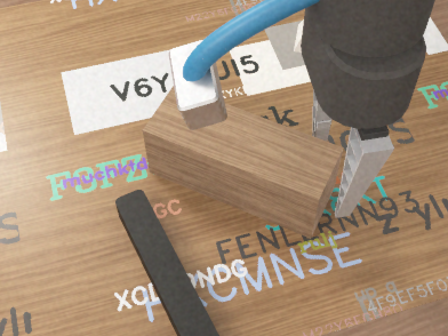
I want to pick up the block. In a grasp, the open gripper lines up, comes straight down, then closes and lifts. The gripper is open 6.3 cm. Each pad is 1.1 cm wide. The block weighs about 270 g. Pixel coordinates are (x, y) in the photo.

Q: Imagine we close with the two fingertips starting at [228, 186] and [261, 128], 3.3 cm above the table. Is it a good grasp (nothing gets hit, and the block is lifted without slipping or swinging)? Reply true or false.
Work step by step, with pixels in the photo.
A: Way in: clear.
The fingers overlap it by 2.6 cm from their tips.
Width at the pads: 5.1 cm
Once gripped, the pads press on it head-on.
Weight: about 270 g
Center of mass: [241, 160], 0.2 cm horizontally from the middle of where it's gripped
The pads can hold that.
Answer: true
